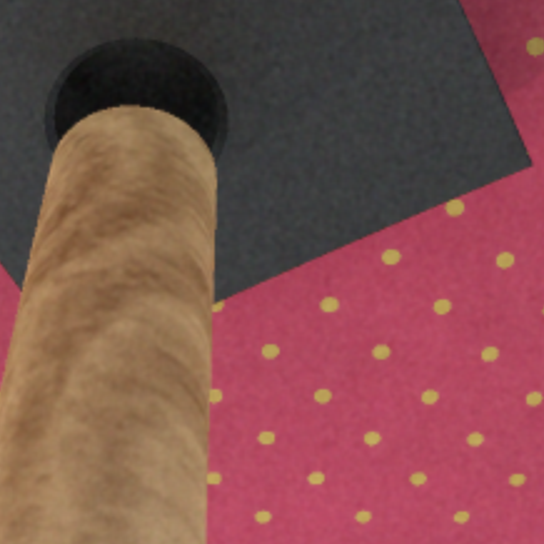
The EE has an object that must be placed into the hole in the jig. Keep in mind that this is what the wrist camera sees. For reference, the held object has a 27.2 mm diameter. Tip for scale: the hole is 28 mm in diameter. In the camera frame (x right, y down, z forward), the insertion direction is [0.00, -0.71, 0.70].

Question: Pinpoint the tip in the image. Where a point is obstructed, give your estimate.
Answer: [134, 173]
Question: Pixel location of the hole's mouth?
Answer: [136, 122]
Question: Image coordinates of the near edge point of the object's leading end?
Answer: [138, 111]
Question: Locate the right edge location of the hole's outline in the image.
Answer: [218, 129]
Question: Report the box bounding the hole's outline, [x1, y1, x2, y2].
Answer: [53, 47, 218, 193]
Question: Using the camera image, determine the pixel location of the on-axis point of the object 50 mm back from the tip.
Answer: [110, 358]
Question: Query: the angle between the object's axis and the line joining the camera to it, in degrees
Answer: 30°
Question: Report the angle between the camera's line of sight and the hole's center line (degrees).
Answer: 25°
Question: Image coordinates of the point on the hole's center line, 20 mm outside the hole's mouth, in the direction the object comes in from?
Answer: [131, 176]
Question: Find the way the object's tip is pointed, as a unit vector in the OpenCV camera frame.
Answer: [0.03, -0.74, 0.67]
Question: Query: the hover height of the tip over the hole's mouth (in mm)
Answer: 9.1 mm
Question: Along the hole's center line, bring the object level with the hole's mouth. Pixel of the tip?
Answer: [136, 149]
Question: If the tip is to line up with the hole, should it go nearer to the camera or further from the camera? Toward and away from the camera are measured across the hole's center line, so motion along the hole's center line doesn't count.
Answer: Nearer
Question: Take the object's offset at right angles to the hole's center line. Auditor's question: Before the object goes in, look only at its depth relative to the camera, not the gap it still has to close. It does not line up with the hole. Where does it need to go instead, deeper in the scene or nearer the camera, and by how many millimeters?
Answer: Nearer the camera, 5.1 mm
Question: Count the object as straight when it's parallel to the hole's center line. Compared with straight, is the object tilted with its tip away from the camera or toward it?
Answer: It's tilted with its tip toward the camera.
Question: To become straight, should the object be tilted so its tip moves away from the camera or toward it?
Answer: It should be tilted so its tip moves away from the camera.
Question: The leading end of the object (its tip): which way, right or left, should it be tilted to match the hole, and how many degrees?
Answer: Left, 2°
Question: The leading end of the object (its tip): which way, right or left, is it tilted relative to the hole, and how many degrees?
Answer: Right, 2°
